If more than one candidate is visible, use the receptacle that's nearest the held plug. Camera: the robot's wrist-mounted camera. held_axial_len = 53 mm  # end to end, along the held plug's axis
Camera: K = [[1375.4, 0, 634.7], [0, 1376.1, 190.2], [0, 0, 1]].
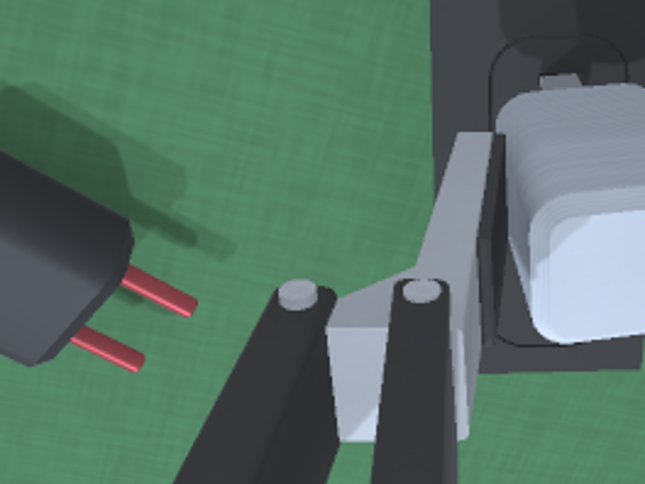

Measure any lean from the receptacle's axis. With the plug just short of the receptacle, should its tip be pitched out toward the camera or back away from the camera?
Out toward the camera

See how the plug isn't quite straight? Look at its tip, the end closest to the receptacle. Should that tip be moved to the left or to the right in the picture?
Right

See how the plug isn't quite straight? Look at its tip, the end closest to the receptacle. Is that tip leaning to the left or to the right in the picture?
Left

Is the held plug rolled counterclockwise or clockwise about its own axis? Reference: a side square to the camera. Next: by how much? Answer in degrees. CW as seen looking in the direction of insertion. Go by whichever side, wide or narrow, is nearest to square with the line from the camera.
19° clockwise

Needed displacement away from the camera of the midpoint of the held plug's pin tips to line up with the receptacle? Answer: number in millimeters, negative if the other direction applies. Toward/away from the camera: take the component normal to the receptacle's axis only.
0.5
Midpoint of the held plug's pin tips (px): (558, 110)
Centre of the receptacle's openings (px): (558, 109)
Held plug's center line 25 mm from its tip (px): (587, 180)
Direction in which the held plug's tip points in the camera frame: [-0.23, -0.49, 0.84]
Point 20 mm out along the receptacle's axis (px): (565, 176)
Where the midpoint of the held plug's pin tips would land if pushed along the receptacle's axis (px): (558, 106)
